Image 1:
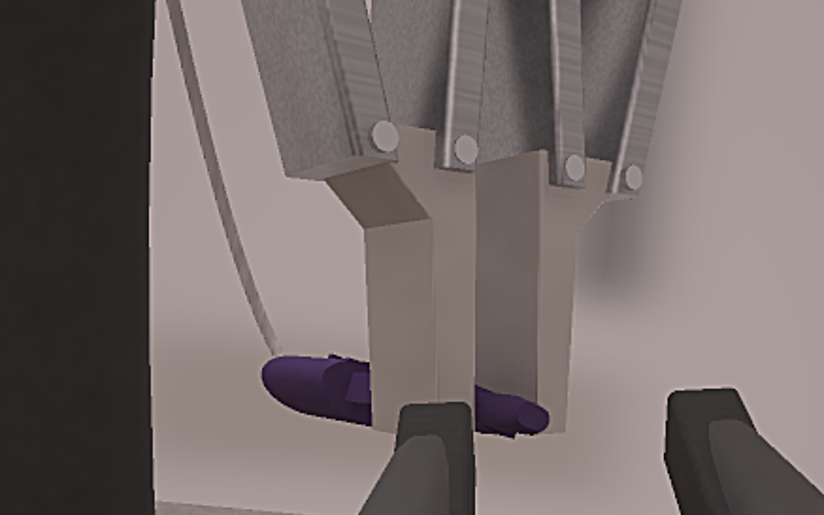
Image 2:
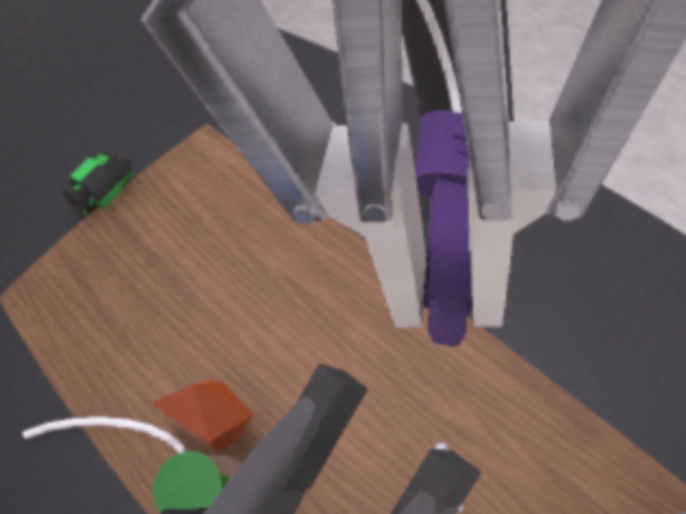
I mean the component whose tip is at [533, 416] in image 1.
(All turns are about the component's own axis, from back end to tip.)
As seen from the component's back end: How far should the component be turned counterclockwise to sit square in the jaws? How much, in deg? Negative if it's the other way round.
-20
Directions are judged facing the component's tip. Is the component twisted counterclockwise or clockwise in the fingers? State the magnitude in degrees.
clockwise, 20 degrees
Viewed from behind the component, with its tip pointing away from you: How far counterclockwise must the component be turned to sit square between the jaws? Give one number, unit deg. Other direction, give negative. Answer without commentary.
-20
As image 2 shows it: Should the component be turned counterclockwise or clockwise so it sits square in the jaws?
counterclockwise
